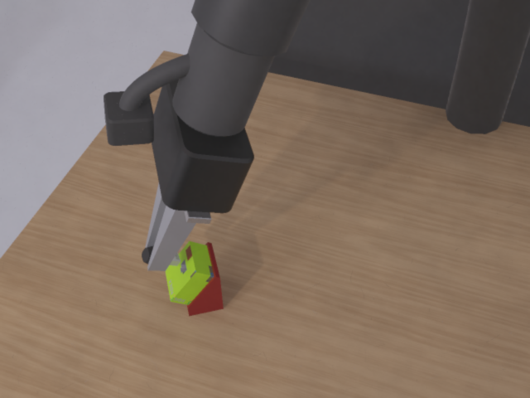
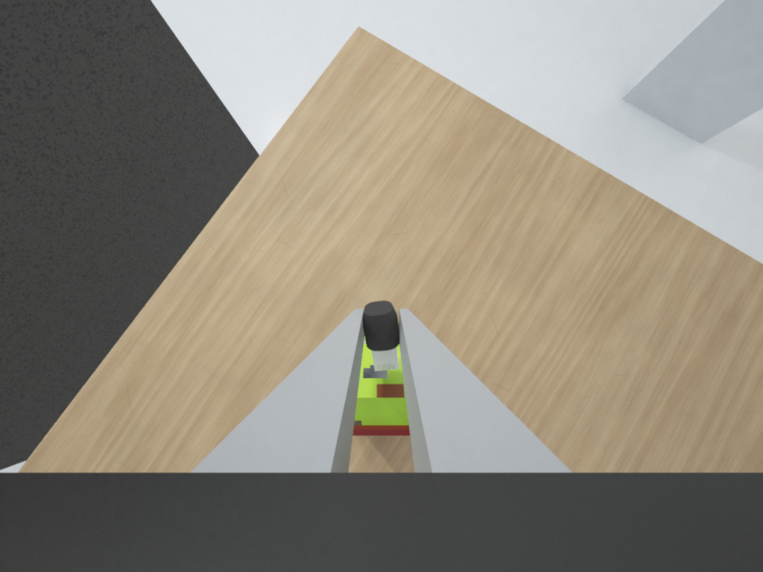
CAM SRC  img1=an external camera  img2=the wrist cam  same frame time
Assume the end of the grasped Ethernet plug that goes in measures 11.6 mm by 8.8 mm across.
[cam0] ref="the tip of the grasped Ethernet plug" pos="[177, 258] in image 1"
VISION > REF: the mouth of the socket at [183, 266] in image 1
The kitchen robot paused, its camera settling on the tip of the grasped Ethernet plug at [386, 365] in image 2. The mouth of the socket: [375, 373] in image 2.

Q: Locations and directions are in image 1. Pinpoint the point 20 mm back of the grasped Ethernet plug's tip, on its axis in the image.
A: [158, 256]

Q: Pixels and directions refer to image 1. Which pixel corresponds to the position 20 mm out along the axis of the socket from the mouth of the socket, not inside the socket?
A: [164, 262]

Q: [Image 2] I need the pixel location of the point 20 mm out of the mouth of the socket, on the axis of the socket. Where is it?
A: [374, 341]

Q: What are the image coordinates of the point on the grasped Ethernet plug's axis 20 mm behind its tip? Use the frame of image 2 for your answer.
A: [381, 332]

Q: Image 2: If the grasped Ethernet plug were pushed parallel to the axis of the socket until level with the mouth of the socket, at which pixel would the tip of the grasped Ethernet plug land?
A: [386, 376]

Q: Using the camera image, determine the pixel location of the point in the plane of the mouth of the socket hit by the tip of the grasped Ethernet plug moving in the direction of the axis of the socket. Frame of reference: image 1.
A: [184, 260]

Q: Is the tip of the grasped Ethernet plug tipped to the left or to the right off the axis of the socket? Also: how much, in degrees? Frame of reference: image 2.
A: 7° right

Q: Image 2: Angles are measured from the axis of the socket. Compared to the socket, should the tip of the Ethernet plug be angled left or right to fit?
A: Left.

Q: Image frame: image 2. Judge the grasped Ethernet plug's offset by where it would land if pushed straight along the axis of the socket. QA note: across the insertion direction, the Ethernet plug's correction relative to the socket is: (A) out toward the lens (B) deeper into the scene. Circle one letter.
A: B

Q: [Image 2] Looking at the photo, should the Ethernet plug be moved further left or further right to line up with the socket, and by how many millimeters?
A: Further left, 5.8 mm

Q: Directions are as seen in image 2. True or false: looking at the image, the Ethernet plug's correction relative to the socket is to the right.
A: False

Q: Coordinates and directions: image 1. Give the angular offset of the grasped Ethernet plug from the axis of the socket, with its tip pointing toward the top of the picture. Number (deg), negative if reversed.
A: 5

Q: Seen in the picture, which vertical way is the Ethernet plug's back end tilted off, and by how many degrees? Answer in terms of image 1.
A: Down, 5°
